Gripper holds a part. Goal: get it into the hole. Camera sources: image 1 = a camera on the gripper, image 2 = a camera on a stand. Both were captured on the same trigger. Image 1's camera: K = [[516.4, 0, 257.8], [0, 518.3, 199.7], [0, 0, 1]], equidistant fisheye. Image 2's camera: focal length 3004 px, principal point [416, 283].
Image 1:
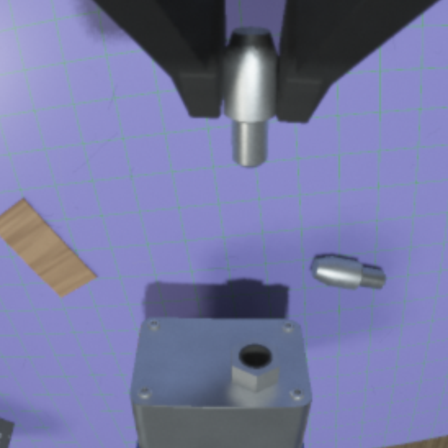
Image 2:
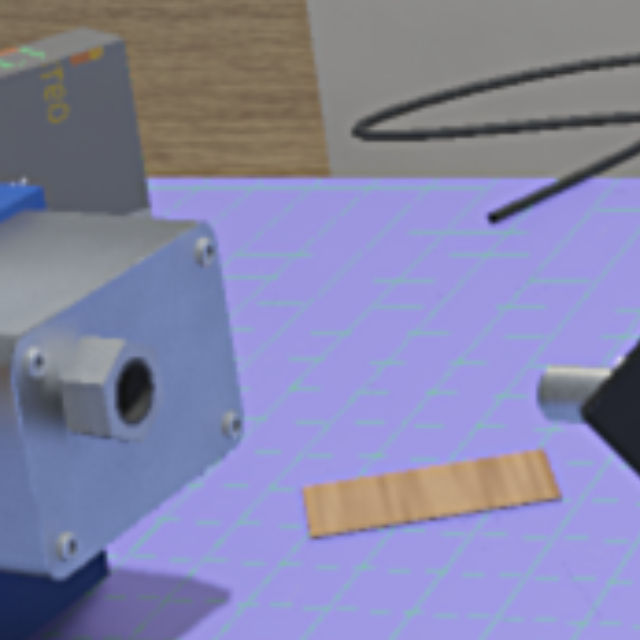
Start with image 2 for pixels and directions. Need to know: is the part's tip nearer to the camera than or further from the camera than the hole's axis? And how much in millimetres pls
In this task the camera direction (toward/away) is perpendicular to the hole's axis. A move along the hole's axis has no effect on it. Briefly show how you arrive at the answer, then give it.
Image 2: leading end at [545, 392], hole at [134, 391]
Image 1: leading end at [249, 162], hole at [255, 356]
Let g be the gap along the axis, d the offset away from image 2's camera, and s the offset downward in image 2
s ≈ -6.3 mm
In image 2 it looks 64.9 mm out along the axis: 0.82 g + 0.57 d = 64.9
In image 1 it looks -5.5 mm across the axis (right is positive): -0.94 d + 0.33 s = -5.5
Solving: g = 76.6 mm, d = 3.6 mm
Answer: Further, 3.6 mm

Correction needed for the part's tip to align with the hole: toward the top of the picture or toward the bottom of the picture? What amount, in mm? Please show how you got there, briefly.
Leading end at [545, 392], hole at [134, 391]
Gap along the axis ≈ 76.5 mm
Pushed straight in, it lands at [150, 356]
Its miss has a component of 36.8 px toward the top of the picture
Scale that way ≈ 5.87 px/mm
Offset = 36.8 / 5.87 = 6.3 mm
Answer: Down, 6.3 mm
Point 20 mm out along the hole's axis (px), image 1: [259, 314]
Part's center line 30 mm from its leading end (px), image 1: [251, 48]
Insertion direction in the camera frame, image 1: [-0.06, 0.86, 0.50]
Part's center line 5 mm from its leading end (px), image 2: [573, 394]
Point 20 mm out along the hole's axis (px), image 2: [232, 401]
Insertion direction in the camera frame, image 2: [-0.87, -0.06, 0.49]
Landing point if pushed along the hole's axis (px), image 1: [238, 364]
